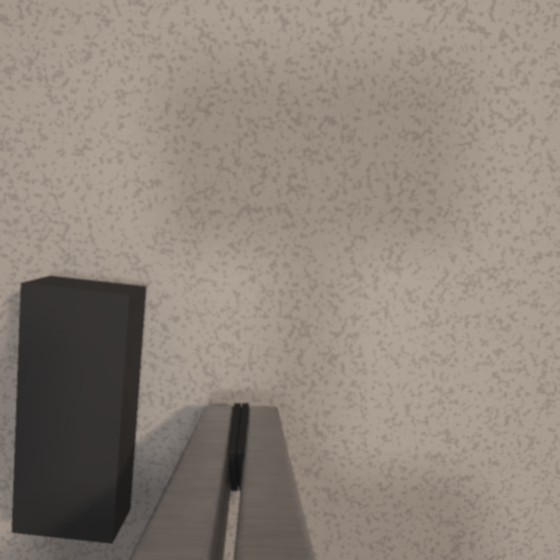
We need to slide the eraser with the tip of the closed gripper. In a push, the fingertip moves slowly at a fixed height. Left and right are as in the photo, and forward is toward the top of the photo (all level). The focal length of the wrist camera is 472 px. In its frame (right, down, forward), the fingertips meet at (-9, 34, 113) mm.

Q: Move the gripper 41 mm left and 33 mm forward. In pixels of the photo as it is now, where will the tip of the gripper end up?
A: (65, 286)

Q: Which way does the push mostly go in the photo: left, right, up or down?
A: left

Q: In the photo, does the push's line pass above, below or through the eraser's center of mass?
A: Above it

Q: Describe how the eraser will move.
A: It slides, and turns counterclockwise by about 40° (seen from above).
